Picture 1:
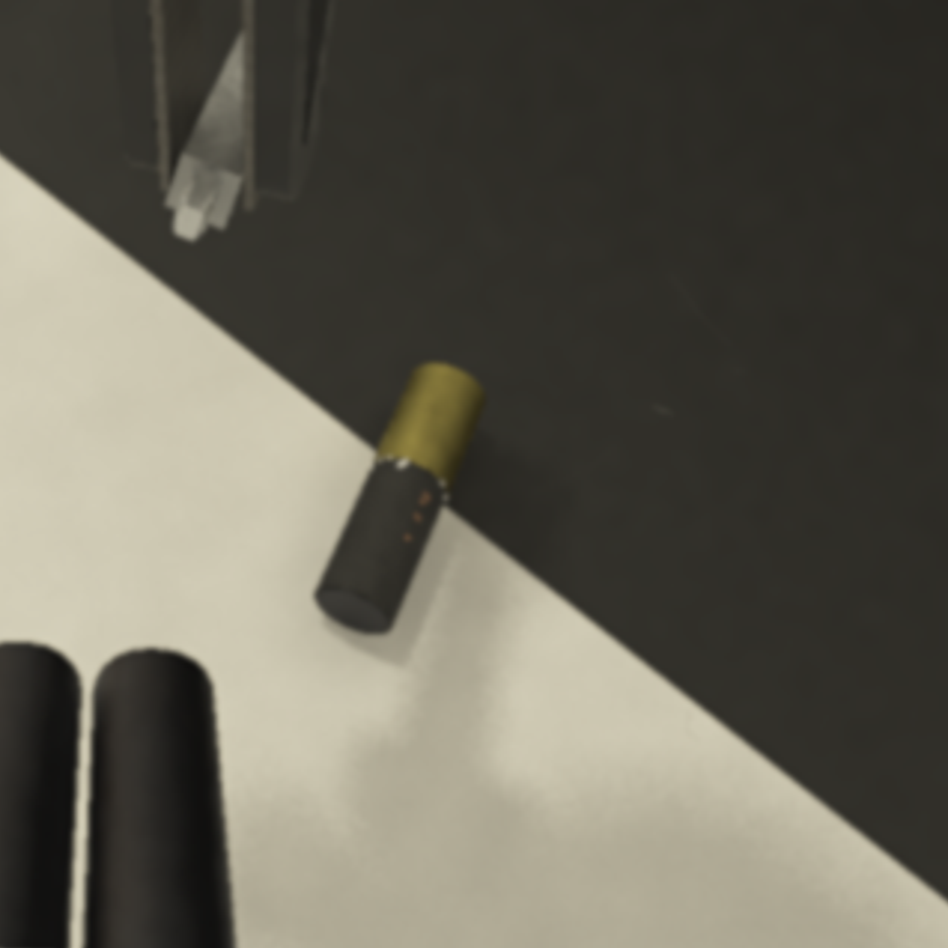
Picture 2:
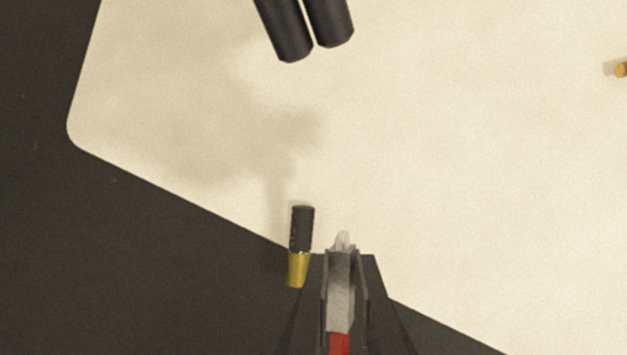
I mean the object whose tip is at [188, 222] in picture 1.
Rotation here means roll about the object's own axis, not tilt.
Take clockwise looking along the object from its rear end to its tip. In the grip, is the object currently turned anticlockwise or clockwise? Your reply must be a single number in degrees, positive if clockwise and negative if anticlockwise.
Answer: -14
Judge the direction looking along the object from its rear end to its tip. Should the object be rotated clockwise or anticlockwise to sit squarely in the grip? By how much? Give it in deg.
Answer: Clockwise, 14°
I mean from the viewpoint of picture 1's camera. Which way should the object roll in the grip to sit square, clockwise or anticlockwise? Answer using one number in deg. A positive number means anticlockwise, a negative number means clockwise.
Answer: +14
